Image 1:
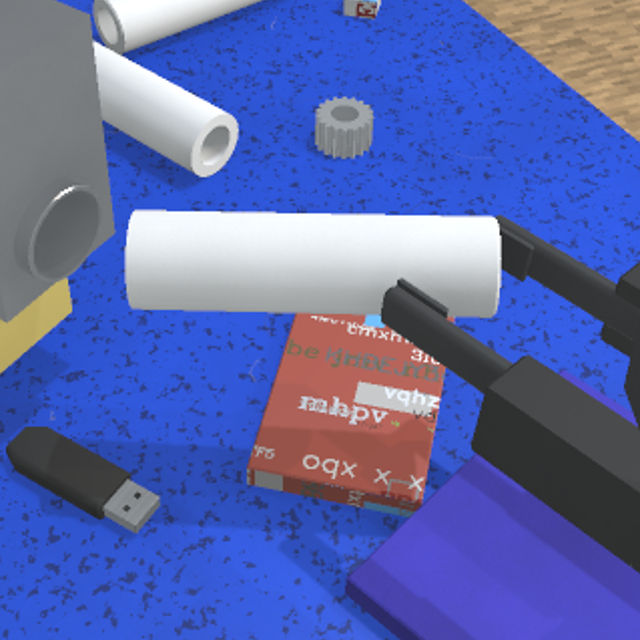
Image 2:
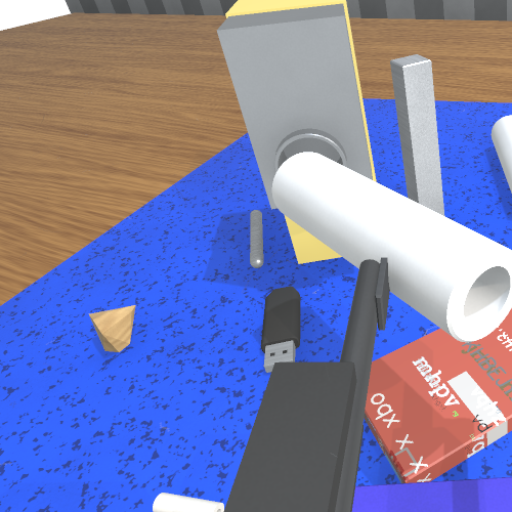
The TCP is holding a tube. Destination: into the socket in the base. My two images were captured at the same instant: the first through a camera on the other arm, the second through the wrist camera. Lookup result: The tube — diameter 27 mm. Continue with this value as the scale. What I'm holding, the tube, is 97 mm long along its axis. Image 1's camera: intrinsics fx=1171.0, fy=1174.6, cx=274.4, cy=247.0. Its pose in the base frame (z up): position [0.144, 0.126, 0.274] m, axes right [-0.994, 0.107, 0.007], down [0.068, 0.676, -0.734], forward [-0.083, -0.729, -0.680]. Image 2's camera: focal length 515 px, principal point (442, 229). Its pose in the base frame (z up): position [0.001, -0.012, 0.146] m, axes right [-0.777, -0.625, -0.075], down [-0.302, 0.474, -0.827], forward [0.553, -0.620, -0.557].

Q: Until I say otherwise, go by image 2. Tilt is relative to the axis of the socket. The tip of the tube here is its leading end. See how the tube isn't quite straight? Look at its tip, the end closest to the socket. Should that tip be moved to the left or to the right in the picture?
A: Right

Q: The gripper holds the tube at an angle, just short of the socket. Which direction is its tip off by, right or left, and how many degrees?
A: Left, 29 degrees

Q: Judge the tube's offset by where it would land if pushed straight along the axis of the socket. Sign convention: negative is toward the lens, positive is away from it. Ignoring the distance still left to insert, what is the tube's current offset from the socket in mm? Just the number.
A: -4.2

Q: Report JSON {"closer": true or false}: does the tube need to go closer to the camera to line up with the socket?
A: {"closer": false}

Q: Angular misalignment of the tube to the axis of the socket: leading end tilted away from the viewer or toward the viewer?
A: away

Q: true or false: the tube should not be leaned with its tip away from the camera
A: true
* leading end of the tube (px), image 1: (134, 259)
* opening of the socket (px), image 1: (67, 235)
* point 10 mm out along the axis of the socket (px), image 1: (94, 248)
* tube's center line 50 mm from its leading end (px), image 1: (317, 263)
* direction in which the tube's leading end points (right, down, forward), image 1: [-1.00, -0.02, 0.06]
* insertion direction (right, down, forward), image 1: [-0.82, -0.39, 0.42]
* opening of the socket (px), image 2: (311, 167)
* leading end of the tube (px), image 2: (305, 186)
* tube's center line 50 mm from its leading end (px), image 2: (381, 232)
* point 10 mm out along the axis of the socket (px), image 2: (310, 178)
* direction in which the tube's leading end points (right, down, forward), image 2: [-0.66, -0.35, 0.67]
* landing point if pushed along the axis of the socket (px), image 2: (308, 158)
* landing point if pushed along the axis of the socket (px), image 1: (65, 223)

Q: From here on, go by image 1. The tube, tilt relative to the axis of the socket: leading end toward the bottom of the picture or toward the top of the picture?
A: down

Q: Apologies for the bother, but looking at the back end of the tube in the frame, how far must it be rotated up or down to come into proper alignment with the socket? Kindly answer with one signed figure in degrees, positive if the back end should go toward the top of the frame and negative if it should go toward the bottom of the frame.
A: -26°

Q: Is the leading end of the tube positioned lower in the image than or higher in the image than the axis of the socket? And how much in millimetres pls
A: higher, 2.6 mm

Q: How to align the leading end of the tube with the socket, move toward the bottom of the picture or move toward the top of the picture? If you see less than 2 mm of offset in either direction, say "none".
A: down
